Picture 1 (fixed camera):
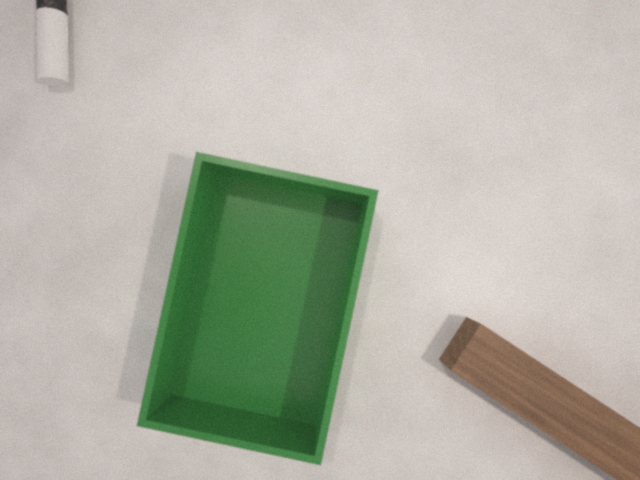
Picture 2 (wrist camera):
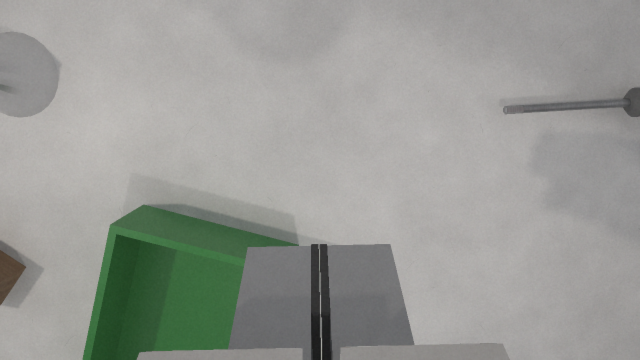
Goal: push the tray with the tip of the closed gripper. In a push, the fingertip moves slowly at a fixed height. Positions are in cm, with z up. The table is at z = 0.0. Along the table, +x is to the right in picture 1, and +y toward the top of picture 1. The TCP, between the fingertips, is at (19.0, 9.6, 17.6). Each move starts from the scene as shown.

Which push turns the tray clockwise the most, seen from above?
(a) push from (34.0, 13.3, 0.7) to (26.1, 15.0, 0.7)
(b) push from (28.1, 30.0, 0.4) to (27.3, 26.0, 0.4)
(a)

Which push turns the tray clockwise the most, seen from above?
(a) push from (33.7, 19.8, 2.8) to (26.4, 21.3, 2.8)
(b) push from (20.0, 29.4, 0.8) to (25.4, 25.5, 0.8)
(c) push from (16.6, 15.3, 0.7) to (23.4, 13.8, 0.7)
(b)
